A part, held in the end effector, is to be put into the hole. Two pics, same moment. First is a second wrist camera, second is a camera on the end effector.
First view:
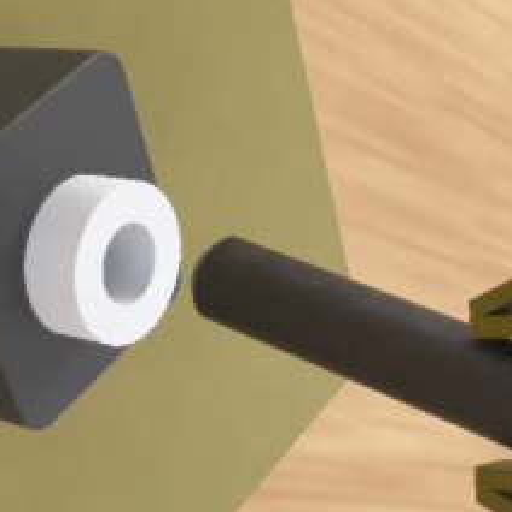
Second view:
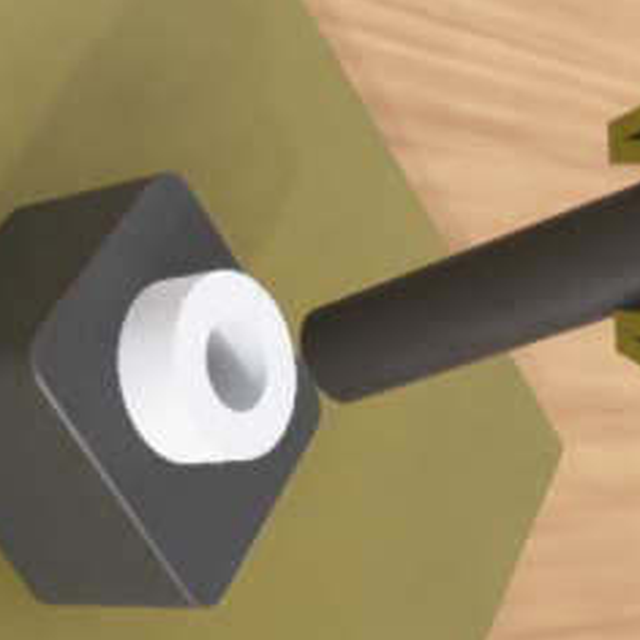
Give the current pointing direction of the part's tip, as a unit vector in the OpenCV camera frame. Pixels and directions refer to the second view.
[-0.62, 0.38, 0.69]
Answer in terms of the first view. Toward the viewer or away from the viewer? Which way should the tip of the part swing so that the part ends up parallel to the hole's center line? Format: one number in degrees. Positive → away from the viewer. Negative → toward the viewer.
1
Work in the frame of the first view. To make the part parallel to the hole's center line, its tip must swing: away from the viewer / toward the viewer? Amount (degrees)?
Away, 1°
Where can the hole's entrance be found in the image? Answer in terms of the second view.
(237, 363)
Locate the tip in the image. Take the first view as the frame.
(209, 272)
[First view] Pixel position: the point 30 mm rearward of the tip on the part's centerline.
(499, 389)
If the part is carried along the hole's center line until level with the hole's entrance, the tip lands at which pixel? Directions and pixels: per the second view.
(235, 369)
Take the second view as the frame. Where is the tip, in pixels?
(320, 359)
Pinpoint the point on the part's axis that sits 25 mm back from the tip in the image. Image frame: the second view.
(576, 268)
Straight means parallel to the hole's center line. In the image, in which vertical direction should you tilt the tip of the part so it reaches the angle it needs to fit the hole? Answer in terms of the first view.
Down
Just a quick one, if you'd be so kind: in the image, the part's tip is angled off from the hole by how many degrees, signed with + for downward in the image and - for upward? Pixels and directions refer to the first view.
-11°
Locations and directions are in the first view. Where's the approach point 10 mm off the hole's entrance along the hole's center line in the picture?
(211, 278)
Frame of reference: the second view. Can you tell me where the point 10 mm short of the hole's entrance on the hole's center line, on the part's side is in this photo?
(328, 352)
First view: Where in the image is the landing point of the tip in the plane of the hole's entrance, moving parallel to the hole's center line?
(132, 259)
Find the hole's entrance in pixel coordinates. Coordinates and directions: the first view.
(129, 264)
